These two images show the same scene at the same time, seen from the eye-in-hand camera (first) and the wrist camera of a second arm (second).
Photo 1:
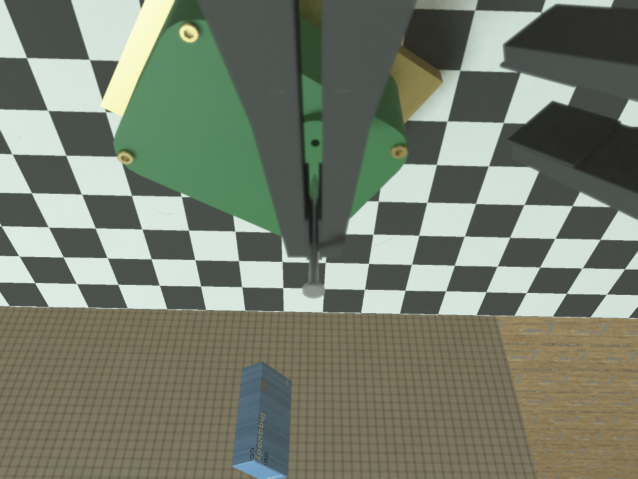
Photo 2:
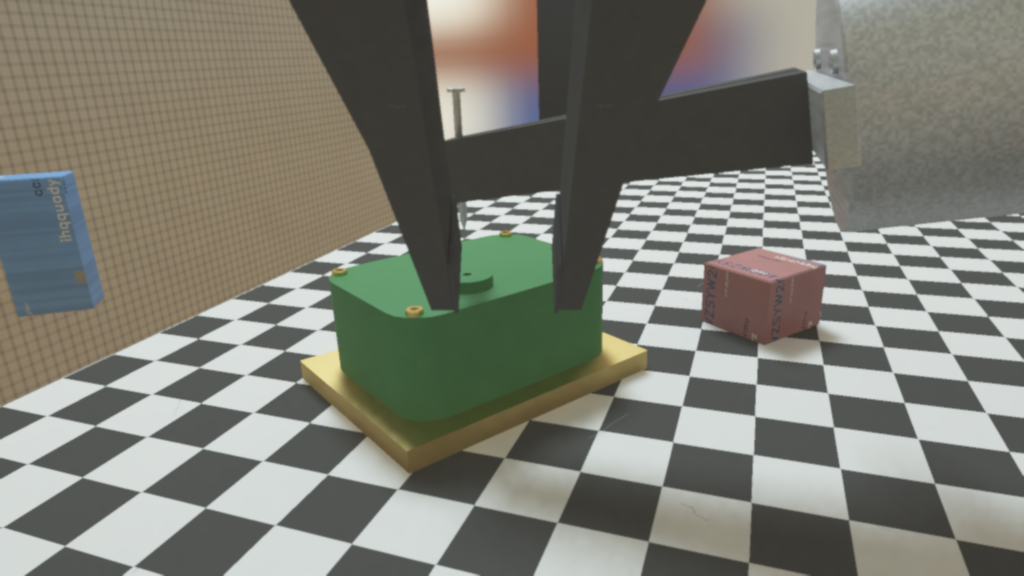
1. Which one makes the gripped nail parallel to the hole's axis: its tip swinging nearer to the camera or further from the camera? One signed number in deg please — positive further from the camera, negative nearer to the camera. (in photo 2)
0
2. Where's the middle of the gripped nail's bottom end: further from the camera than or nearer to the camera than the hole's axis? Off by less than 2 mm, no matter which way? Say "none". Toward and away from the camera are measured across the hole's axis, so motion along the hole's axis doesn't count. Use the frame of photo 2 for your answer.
none
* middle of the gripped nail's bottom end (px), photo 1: [314, 174]
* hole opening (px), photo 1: [315, 143]
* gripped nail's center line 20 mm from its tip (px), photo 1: [314, 226]
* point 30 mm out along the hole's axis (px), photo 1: [314, 216]
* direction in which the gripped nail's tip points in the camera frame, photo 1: [0.00, -0.74, 0.67]
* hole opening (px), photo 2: [467, 274]
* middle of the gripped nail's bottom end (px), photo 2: [464, 230]
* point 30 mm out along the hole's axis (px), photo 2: [461, 175]
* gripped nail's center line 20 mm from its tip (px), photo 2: [460, 162]
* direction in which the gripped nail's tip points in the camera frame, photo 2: [0.03, 0.94, 0.33]
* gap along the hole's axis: 13.7 mm
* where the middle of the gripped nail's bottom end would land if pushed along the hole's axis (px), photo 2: [466, 274]
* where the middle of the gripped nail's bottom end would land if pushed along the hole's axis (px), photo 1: [315, 143]
